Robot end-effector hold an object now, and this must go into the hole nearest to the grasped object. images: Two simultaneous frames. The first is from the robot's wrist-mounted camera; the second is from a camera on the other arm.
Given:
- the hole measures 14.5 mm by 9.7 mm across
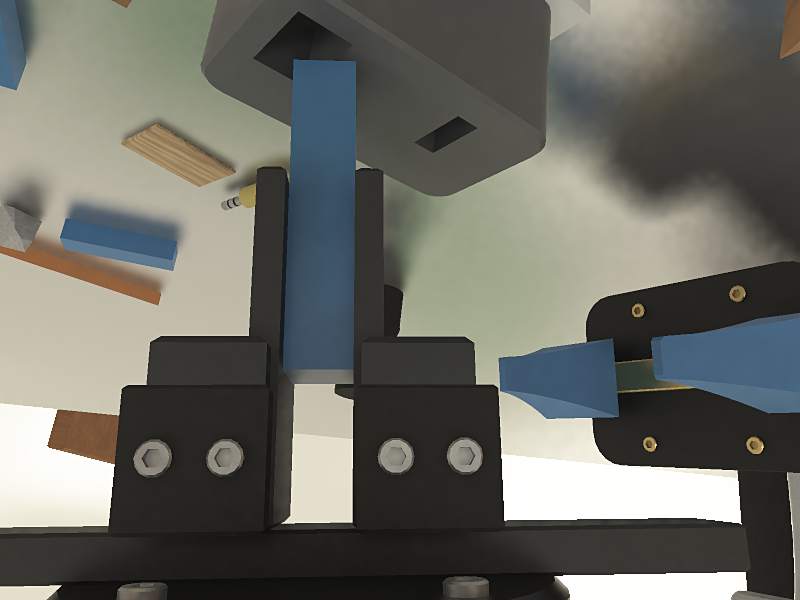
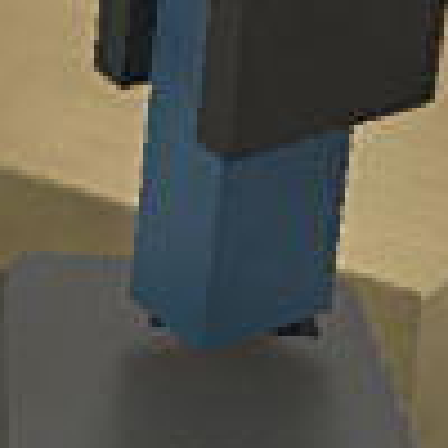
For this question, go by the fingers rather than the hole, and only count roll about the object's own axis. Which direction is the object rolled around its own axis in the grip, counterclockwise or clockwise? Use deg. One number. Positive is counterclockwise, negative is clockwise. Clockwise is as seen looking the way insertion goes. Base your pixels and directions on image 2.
0
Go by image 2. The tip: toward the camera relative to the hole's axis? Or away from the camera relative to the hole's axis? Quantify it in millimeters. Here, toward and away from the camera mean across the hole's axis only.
Toward, 6 mm
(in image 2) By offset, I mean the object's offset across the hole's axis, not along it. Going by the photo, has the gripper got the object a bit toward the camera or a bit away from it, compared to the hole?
A bit toward the camera, 6 mm.
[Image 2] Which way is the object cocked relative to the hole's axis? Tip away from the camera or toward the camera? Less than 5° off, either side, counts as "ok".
Away
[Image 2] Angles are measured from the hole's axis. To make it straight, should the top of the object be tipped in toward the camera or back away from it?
It should be tipped 8 degrees back away from the camera.
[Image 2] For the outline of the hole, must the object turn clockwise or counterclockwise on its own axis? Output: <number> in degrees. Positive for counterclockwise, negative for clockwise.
-35
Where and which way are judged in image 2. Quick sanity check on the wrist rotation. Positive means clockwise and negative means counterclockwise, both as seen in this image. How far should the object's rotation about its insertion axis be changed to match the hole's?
35°
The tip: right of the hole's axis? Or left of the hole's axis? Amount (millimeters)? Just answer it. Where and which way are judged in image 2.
0 mm
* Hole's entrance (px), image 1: [301, 51]
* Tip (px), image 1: [327, 86]
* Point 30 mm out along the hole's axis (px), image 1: [268, 222]
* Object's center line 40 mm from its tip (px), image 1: [322, 328]
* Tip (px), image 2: [229, 303]
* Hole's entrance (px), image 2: [230, 307]
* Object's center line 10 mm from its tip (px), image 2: [241, 199]
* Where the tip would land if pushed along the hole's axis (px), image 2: [227, 336]
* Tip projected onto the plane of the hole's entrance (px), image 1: [329, 72]
